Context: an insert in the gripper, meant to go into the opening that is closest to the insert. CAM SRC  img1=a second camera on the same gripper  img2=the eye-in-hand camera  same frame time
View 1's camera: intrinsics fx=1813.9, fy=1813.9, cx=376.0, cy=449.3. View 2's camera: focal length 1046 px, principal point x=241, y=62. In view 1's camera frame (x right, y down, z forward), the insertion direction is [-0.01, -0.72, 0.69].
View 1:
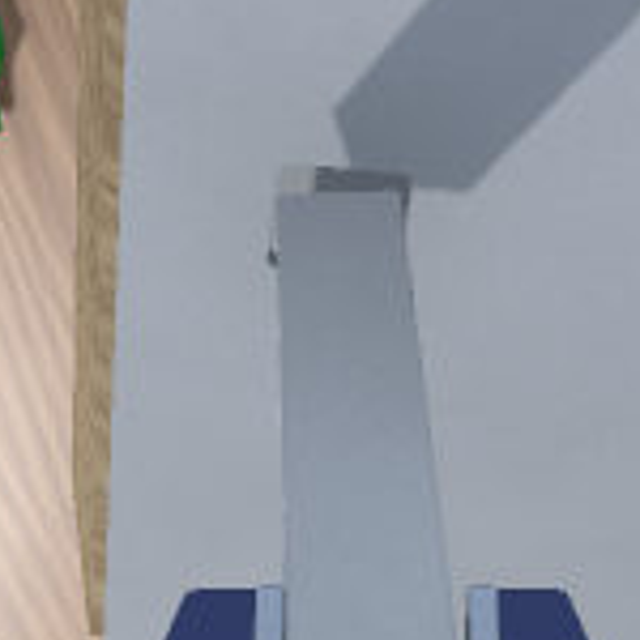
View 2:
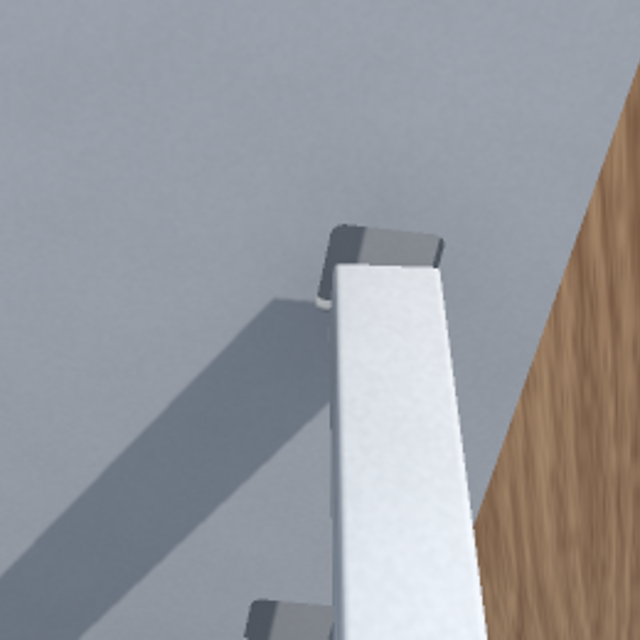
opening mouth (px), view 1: x=339, y=223
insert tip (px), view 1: x=339, y=245
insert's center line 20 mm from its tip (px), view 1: x=350, y=400
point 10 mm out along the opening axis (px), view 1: x=339, y=306
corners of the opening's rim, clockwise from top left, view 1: x=278, y=161, x=417, y=175, x=397, y=280, x=266, y=268
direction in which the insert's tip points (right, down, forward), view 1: [-0.06, -0.63, 0.77]
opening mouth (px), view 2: x=379, y=274
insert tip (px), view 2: x=383, y=302
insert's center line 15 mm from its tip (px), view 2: x=392, y=442
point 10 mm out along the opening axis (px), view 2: x=390, y=348
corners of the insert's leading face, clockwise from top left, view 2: x=333, y=263, x=440, y=267, x=430, y=338, x=328, y=333
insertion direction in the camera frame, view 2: [0.01, -0.48, 0.88]
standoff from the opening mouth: 3.4 mm
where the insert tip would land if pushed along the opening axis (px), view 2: x=379, y=278
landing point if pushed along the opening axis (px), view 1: x=339, y=218

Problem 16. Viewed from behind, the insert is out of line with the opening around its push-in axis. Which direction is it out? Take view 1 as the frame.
Counterclockwise

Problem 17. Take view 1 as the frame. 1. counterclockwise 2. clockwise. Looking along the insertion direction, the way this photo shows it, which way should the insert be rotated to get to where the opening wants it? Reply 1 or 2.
2

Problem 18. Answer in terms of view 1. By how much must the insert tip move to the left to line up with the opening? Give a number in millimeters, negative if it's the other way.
-0.1

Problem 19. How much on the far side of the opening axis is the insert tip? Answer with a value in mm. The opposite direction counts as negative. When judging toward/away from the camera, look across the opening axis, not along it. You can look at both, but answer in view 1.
-0.5

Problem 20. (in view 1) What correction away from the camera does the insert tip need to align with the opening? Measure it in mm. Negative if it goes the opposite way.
0.5

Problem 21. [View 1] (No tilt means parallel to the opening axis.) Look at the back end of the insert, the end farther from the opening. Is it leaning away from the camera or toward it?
Toward it

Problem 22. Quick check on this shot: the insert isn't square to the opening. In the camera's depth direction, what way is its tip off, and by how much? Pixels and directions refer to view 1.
Away from the camera, 7°

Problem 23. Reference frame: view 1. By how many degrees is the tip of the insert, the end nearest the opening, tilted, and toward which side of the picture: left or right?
3° to the left

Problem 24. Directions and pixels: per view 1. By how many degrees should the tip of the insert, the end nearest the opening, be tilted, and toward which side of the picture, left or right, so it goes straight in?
3° to the right
